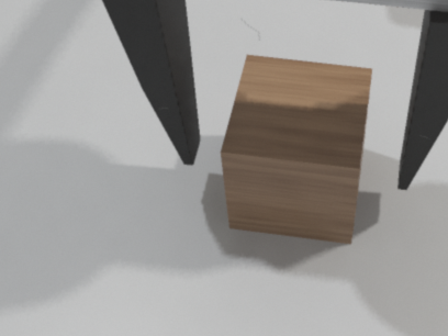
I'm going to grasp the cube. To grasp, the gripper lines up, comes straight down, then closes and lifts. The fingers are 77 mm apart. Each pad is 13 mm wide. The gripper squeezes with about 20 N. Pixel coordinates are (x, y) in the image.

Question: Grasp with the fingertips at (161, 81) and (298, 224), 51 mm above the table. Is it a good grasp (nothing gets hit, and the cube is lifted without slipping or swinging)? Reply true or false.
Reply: false
